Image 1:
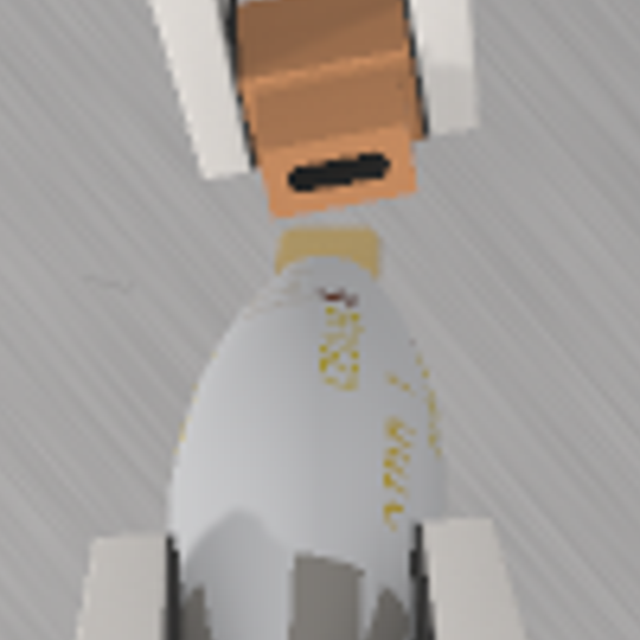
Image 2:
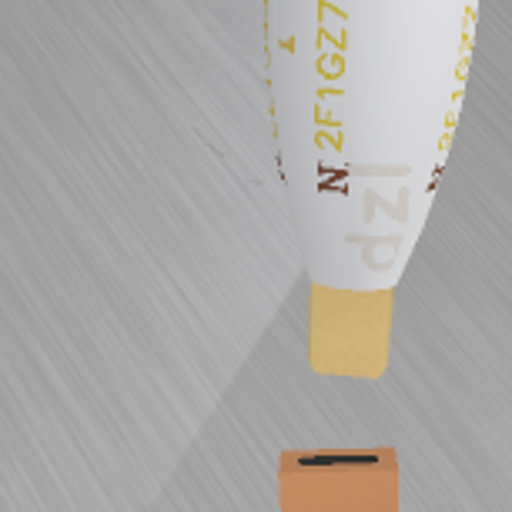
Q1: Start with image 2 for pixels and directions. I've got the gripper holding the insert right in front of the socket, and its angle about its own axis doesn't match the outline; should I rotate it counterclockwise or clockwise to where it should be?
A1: Rotate it 9° counterclockwise.
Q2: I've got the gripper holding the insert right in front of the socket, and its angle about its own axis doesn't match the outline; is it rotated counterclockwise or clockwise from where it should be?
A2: It's rotated 9° clockwise from where it should be.
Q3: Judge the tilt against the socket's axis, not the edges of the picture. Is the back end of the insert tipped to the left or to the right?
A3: right
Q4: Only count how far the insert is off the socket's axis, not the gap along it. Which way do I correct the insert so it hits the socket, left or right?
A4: left
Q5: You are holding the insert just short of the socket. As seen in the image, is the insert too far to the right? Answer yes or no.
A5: Yes
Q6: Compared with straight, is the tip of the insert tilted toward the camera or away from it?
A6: The tip is tilted 3° away from the camera.
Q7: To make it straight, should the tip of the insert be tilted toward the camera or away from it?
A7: The tip should be tilted 3° toward the camera.
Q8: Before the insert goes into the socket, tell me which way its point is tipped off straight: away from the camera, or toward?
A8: Away
